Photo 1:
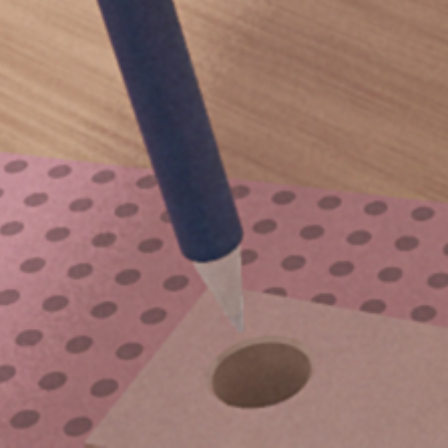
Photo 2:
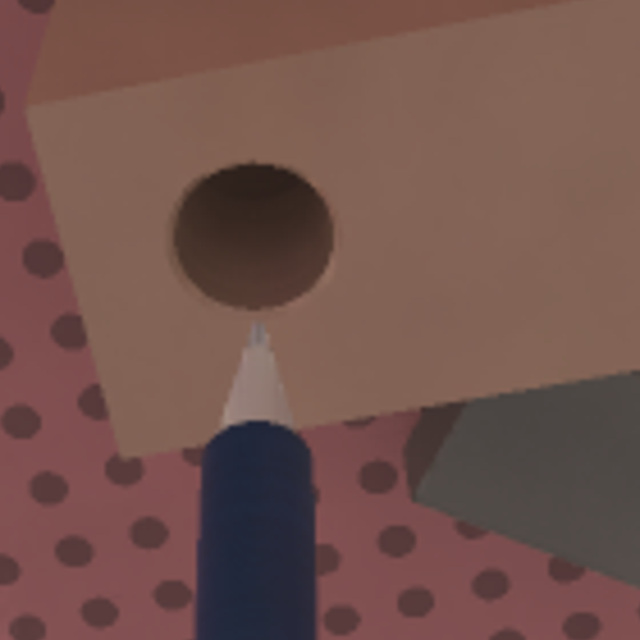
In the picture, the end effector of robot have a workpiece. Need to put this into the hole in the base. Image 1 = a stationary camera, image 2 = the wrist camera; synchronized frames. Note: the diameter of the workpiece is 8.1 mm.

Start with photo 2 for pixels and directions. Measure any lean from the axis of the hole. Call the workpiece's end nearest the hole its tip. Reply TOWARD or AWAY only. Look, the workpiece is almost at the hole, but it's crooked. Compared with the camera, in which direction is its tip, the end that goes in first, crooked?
TOWARD

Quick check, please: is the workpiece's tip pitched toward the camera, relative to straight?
Yes

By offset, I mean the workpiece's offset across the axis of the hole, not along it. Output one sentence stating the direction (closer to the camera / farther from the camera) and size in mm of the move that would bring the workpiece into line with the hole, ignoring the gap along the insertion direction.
Move it 3.0 mm closer to the camera.

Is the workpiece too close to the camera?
No.
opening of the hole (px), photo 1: (261, 371)
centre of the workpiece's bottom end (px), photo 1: (240, 330)
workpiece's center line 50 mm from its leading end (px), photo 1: (146, 35)
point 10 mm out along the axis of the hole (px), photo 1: (253, 312)
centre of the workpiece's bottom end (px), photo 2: (258, 326)
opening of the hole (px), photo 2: (254, 241)
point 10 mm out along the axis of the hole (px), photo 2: (254, 295)
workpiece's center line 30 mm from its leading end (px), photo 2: (256, 592)
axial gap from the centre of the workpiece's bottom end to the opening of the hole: 9.3 mm
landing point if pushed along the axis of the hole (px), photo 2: (257, 274)
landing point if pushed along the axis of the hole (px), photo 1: (248, 385)

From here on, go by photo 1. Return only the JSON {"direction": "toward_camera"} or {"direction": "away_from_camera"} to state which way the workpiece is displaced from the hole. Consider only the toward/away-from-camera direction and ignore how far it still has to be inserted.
{"direction": "toward_camera"}

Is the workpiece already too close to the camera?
Yes
